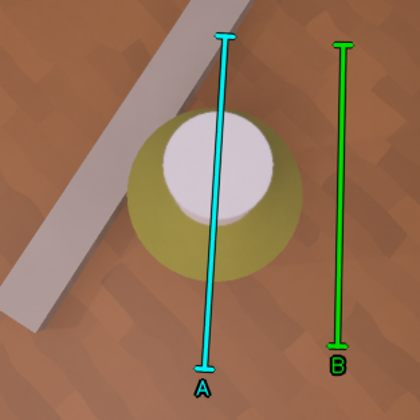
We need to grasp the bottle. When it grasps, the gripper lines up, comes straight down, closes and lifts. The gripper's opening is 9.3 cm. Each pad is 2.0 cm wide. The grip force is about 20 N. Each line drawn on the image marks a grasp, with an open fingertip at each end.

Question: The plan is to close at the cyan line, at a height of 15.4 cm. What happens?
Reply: It's held firmly, and lifts cleanly.
